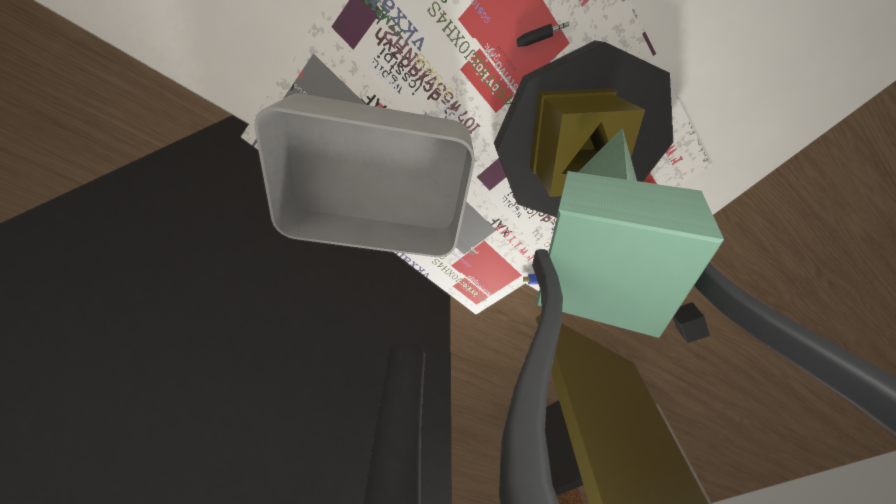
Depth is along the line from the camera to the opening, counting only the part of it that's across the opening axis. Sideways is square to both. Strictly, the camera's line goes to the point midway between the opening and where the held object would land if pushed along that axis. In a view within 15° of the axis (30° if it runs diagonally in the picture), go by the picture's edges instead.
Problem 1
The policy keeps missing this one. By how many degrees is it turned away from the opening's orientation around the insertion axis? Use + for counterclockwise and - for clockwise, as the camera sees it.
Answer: -3°

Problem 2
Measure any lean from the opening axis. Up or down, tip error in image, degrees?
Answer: Up 15°

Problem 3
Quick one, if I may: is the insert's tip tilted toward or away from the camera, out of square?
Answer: Away

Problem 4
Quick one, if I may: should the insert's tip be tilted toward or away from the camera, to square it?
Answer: Toward

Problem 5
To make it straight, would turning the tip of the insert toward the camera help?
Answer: Yes

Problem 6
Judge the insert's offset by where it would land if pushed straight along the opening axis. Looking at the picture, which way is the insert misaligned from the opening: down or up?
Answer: Up

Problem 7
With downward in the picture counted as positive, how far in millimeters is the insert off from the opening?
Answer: -5 mm
